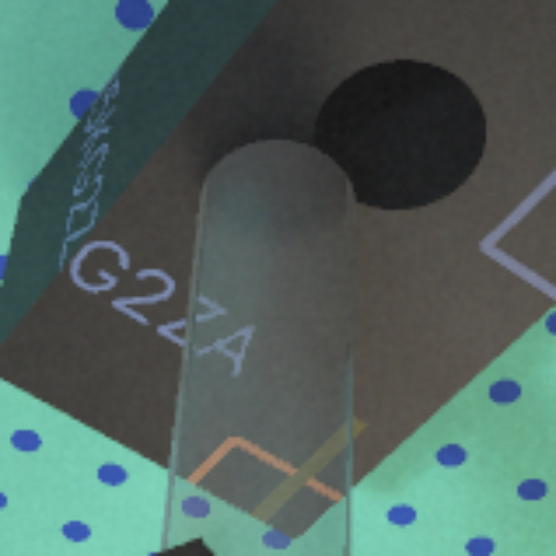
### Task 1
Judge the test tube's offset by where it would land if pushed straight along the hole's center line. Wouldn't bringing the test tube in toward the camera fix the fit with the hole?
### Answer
Yes
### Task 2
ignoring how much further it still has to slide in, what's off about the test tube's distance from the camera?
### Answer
it's too far
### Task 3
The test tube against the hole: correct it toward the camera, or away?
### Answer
toward the camera
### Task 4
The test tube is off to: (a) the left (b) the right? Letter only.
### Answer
a
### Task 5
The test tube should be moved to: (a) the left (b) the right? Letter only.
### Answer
b
